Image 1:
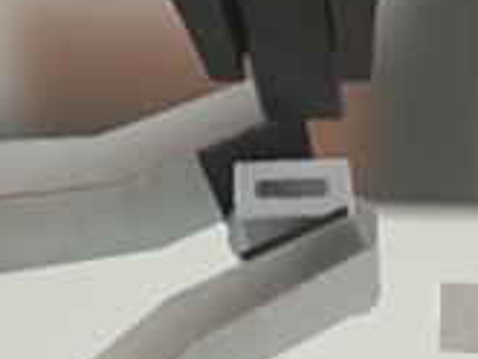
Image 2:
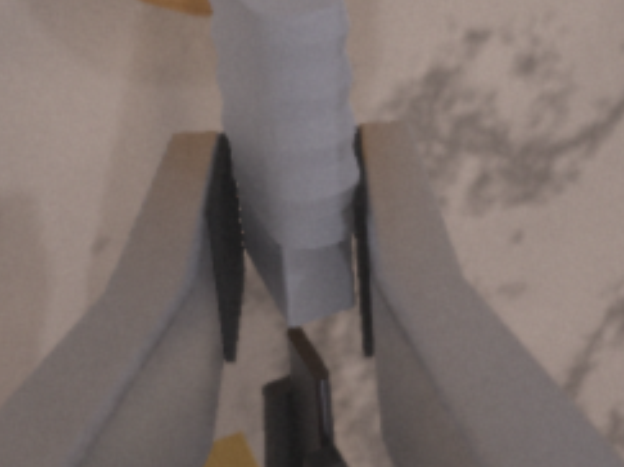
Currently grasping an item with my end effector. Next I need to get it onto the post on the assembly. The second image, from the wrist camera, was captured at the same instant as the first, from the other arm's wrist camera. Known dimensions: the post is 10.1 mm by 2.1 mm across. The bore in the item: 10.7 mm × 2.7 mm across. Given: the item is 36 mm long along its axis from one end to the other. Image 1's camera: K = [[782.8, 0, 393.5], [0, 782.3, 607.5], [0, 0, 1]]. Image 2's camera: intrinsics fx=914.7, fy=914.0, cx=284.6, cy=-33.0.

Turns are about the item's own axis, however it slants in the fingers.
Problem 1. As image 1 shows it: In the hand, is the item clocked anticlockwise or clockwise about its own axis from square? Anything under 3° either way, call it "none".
clockwise
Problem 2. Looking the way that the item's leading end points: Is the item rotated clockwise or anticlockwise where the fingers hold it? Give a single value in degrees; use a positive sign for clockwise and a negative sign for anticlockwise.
-22
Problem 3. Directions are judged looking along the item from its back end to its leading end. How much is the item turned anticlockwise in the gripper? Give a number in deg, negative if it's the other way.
22
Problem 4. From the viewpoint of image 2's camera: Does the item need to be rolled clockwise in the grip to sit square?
yes
